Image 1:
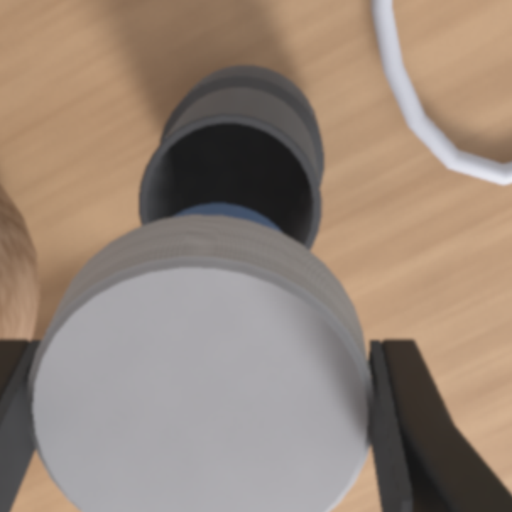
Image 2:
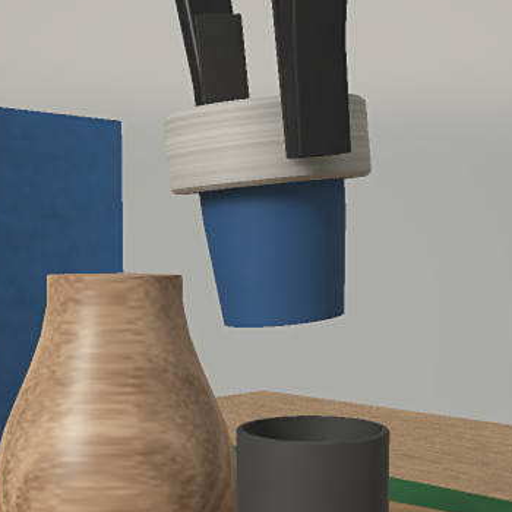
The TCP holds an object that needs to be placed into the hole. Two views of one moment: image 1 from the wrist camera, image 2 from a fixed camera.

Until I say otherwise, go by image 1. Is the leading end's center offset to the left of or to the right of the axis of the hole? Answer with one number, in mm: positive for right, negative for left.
0

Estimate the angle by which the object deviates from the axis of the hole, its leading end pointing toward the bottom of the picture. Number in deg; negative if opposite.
-6

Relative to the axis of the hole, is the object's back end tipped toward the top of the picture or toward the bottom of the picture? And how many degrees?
down, 6°

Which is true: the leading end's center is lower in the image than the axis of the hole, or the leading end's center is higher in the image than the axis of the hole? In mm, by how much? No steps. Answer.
lower, 7 mm
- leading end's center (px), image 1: [220, 280]
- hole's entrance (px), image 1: [230, 208]
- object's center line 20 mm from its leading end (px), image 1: [213, 332]
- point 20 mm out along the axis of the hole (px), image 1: [223, 233]
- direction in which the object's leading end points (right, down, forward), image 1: [0.00, -0.47, 0.88]
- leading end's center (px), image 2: [284, 318]
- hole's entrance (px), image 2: [312, 428]
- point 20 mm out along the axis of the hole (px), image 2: [312, 340]
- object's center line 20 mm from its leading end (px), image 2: [275, 228]
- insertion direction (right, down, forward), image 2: [0.00, 1.00, 0.07]
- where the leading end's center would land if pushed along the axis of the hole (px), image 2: [284, 429]
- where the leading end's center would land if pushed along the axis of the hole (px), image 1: [228, 243]
